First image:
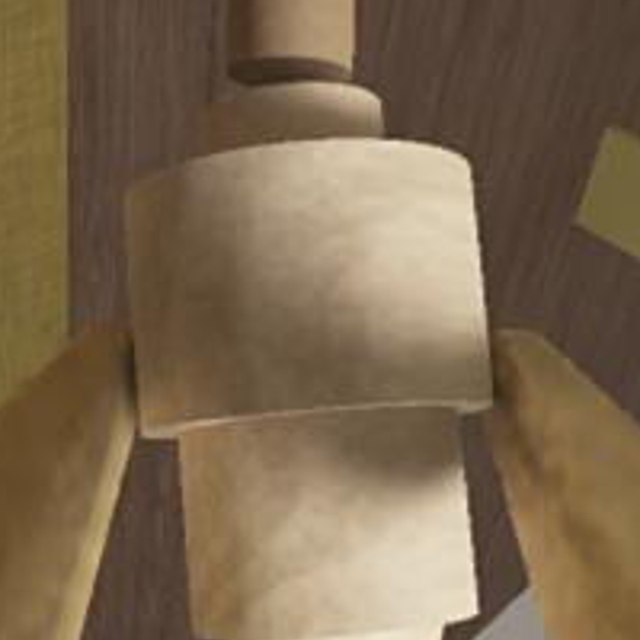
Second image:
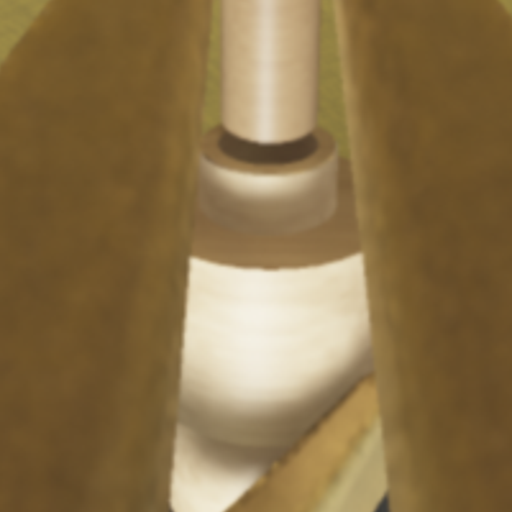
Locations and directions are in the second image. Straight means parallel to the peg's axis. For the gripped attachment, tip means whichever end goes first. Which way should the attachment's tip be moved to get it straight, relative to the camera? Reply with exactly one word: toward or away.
toward

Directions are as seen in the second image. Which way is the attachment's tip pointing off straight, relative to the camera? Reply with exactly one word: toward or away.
away

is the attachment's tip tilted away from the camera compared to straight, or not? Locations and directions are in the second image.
yes
